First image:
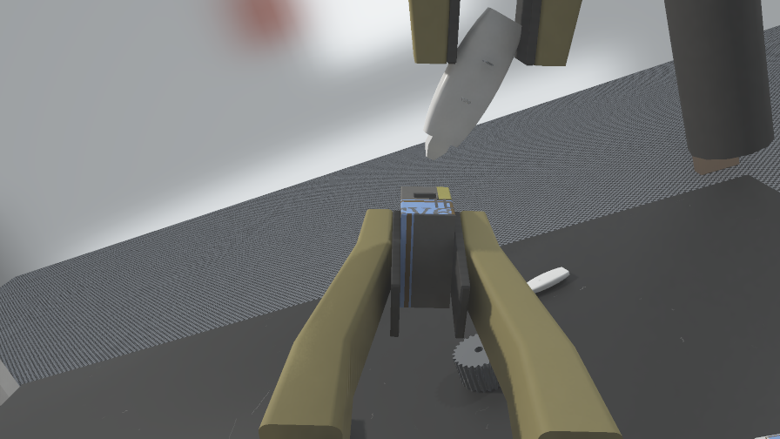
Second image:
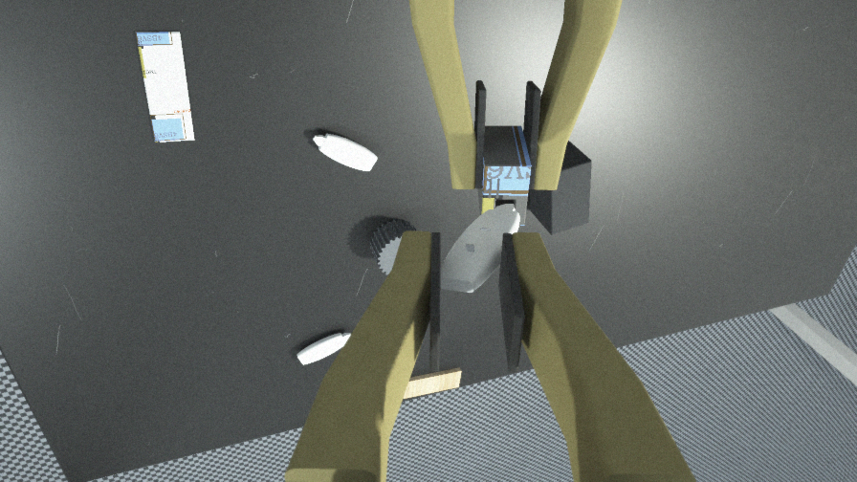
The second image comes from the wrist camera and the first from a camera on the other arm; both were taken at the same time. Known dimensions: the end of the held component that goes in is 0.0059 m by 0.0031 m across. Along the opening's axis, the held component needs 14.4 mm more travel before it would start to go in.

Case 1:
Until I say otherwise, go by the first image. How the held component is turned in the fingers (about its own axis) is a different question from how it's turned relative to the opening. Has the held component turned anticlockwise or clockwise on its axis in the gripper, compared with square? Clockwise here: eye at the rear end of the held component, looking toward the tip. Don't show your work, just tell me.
anticlockwise
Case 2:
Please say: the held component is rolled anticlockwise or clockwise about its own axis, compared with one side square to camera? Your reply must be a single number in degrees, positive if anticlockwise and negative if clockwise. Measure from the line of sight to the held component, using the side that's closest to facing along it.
23
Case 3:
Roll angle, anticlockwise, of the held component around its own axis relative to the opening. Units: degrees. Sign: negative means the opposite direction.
13
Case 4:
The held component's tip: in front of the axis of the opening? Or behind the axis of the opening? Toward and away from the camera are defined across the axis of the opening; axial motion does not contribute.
in front
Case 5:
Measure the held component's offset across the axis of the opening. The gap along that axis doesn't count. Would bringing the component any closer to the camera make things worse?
Yes
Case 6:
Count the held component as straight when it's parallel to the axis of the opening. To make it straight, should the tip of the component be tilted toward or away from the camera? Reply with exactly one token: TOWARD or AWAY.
AWAY
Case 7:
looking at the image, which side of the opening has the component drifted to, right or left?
right
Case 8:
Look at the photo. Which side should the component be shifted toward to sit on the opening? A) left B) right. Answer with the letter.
A
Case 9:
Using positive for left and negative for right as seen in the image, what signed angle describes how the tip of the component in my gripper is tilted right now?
26°
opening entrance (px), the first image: x=425, y=195
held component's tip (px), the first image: x=429, y=158
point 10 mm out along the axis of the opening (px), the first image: x=426, y=163
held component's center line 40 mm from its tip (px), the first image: x=502, y=22
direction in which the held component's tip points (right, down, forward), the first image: [-0.45, 0.84, 0.31]
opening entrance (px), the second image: x=505, y=204
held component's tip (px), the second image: x=510, y=205
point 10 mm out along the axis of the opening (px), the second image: x=507, y=221
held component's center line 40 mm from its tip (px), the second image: x=457, y=281
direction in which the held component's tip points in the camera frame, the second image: [0.45, -0.55, 0.70]
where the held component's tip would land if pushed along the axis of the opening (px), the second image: x=506, y=182
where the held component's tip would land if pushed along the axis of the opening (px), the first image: x=427, y=206
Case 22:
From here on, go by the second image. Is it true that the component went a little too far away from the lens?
No
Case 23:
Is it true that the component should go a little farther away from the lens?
Yes
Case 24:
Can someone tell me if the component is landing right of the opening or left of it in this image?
It's landing right of it.
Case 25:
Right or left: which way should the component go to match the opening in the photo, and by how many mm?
Left, 2 mm
